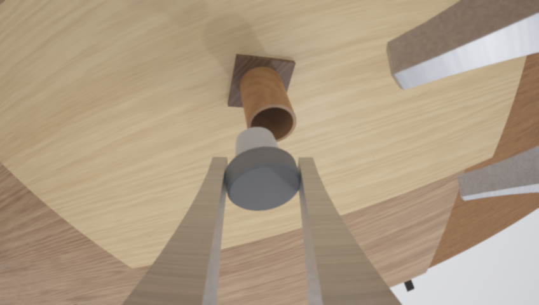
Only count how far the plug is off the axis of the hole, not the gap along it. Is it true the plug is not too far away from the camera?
Yes
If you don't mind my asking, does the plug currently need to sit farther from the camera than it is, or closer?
farther
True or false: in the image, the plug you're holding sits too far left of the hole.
True
